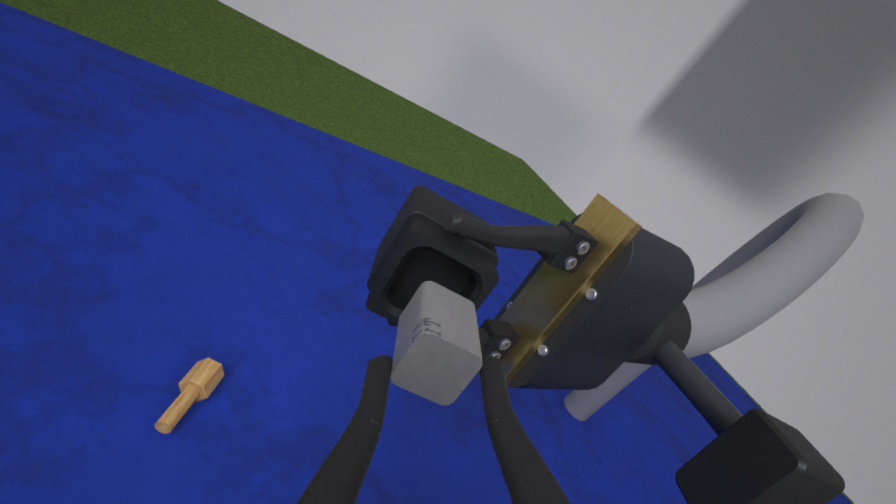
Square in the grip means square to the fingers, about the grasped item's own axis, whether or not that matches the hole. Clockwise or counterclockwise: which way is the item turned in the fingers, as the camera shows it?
clockwise
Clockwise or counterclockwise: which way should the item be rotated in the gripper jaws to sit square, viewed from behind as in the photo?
Counterclockwise
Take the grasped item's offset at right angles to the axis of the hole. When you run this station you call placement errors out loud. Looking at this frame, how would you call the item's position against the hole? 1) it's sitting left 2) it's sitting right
2
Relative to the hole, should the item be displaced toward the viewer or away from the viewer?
Toward the viewer
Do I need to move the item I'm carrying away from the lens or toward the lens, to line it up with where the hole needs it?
I need to move it toward the lens.
